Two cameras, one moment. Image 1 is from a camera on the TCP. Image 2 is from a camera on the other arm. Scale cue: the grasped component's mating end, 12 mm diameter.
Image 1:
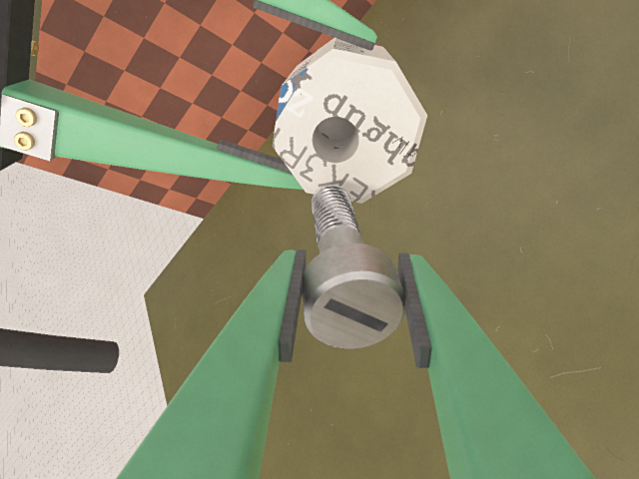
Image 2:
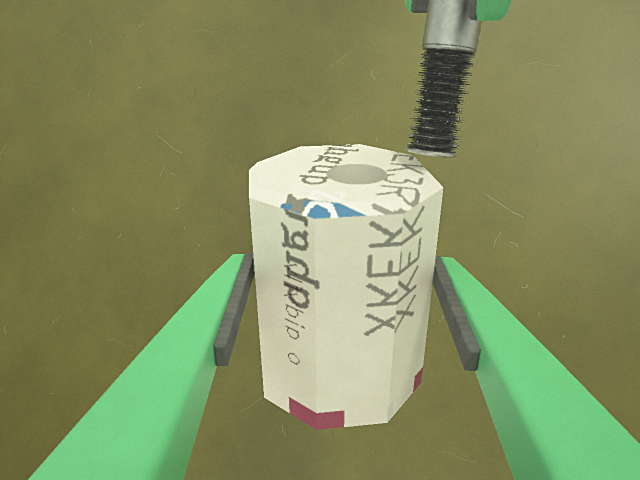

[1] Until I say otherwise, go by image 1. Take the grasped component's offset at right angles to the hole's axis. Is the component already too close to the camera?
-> No
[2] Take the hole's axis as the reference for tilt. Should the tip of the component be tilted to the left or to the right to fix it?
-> The tip should be tilted to the right.
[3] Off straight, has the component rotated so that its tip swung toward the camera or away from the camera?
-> Toward the camera
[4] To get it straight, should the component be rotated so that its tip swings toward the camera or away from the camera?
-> Away from the camera
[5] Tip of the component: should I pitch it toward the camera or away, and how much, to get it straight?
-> Away, 9°
